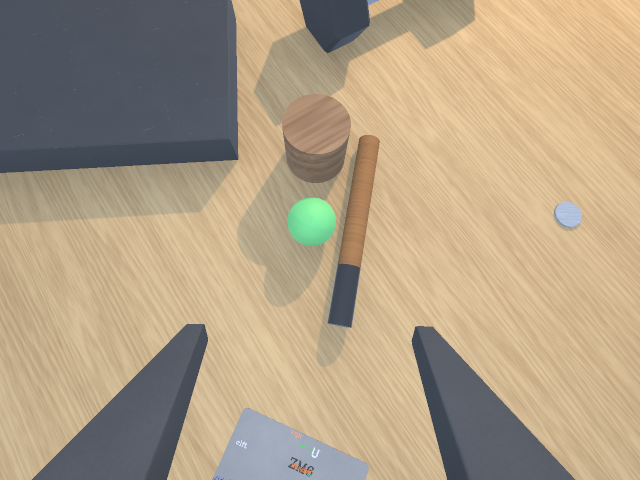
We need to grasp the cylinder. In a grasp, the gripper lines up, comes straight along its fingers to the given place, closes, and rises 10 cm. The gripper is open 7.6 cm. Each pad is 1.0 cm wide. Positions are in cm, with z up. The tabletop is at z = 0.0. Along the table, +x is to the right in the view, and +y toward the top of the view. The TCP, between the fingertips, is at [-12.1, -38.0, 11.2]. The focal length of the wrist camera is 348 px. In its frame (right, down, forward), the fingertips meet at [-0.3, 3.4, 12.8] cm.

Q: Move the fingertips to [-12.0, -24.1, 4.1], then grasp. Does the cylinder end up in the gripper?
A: Yes.

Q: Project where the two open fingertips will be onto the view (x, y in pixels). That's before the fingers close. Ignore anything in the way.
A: [256, 118] and [370, 121]

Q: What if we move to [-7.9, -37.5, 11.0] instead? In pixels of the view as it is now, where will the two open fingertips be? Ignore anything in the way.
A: [321, 319] and [521, 321]

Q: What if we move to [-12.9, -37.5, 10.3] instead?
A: [193, 319] and [387, 321]

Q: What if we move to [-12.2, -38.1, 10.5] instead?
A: [210, 336] and [408, 338]

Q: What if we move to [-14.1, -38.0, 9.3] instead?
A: [170, 333] and [354, 334]
